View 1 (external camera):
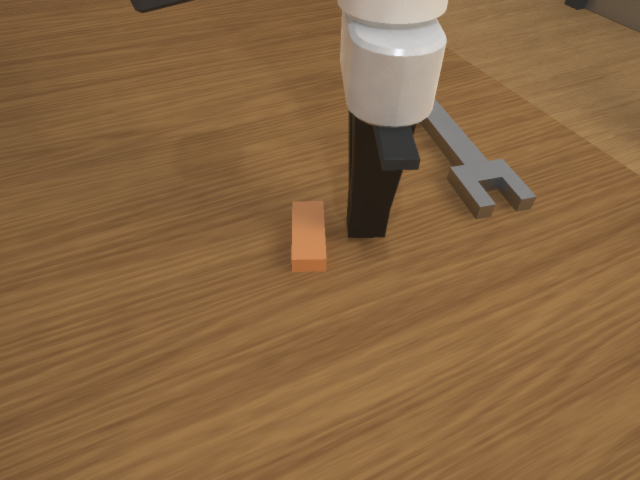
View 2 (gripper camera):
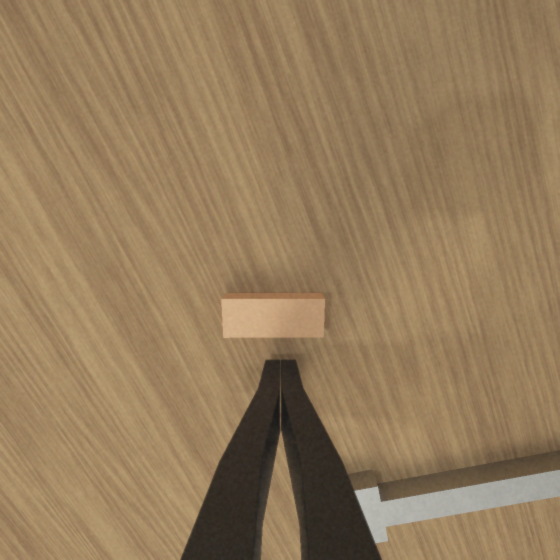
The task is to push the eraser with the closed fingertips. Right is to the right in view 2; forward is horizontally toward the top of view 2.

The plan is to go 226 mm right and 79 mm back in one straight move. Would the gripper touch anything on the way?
Yes.
